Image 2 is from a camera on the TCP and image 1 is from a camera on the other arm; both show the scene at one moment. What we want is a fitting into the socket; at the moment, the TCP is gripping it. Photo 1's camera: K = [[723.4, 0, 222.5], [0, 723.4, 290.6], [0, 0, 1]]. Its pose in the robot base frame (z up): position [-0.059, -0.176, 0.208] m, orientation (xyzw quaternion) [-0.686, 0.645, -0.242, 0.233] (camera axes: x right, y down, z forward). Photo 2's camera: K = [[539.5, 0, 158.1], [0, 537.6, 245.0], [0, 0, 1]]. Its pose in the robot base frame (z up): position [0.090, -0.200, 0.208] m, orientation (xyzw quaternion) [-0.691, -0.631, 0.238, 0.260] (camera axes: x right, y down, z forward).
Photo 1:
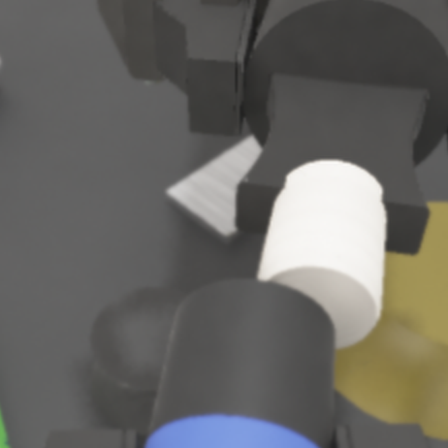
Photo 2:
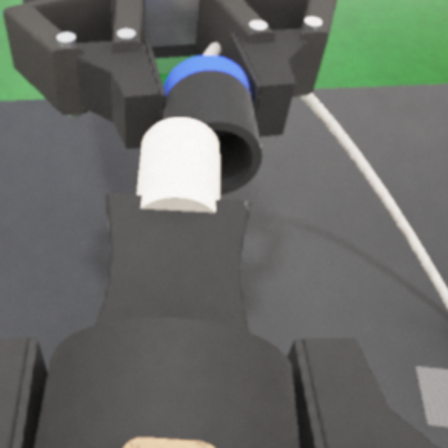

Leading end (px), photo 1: (315, 310)
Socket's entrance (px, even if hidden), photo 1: (254, 332)
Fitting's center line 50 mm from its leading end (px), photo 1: (344, 107)
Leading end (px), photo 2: (180, 146)
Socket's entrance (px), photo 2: (213, 161)
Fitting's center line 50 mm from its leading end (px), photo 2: (170, 365)
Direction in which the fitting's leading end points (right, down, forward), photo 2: [0.05, -0.81, 0.59]
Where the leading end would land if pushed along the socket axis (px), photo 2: (180, 143)
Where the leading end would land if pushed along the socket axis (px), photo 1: (315, 315)
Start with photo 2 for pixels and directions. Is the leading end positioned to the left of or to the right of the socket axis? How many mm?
Left, 6.8 mm
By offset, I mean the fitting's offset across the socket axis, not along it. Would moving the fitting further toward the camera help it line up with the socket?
No
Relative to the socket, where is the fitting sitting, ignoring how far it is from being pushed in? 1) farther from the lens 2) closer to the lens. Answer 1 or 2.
2
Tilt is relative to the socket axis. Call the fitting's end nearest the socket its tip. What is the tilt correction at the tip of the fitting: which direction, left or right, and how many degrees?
Left, 4.2°
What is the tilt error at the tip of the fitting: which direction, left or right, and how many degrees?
Right, 4.2°
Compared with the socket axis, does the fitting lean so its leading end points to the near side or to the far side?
Near side
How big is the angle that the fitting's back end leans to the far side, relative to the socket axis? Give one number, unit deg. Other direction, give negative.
3.4
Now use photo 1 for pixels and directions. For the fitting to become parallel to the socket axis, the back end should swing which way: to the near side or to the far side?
Near side
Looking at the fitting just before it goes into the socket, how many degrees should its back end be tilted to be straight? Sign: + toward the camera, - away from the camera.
+4.0°
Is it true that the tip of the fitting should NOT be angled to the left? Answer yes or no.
yes
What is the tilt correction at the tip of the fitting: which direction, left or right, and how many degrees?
Right, 3.6°
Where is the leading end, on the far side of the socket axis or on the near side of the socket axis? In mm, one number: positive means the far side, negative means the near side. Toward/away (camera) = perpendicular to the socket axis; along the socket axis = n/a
-4.9
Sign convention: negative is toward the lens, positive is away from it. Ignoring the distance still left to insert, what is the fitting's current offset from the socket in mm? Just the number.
-4.9
